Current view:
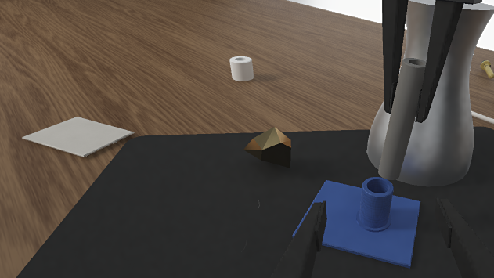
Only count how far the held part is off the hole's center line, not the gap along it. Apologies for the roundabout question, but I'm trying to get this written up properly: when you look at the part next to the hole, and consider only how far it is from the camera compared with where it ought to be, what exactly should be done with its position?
Move it closer to the camera
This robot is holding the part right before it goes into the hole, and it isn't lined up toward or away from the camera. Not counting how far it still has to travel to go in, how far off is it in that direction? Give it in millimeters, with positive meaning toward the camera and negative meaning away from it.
-4 mm
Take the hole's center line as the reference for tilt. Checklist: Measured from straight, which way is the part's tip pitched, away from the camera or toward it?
The tip is pitched 2° away from the camera.
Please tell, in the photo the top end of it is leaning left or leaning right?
right
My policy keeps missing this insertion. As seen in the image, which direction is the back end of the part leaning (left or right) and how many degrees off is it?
Right, 4 degrees
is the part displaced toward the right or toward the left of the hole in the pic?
toward the right
